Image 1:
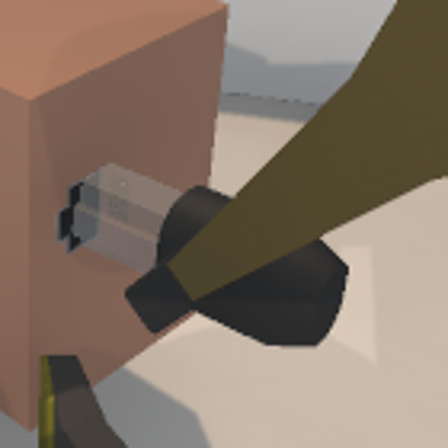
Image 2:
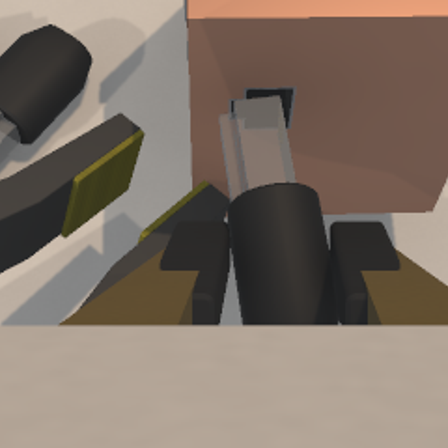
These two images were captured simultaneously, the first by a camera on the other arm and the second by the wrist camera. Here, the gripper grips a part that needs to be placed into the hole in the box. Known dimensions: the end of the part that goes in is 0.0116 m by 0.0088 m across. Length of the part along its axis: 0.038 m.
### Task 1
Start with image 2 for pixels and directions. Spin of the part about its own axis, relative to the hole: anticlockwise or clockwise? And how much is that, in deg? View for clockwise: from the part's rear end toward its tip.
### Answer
2° anticlockwise
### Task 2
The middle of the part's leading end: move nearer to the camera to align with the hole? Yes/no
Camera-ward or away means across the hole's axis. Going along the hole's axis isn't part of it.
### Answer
no
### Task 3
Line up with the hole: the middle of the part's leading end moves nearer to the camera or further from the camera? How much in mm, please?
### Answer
4.7 mm further
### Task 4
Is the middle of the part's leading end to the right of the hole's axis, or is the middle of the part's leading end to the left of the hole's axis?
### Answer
left
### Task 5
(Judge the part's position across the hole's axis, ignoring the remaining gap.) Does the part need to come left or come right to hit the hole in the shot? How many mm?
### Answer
Right, 1.8 mm
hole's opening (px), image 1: [83, 212]
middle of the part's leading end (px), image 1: [94, 203]
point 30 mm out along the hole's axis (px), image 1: [243, 298]
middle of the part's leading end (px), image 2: [256, 116]
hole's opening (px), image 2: [268, 109]
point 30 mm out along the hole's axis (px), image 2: [278, 294]
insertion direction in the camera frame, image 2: [-0.05, -0.87, 0.48]
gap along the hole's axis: 3.9 mm
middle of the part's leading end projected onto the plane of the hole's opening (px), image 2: [255, 94]
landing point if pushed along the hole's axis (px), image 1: [74, 193]
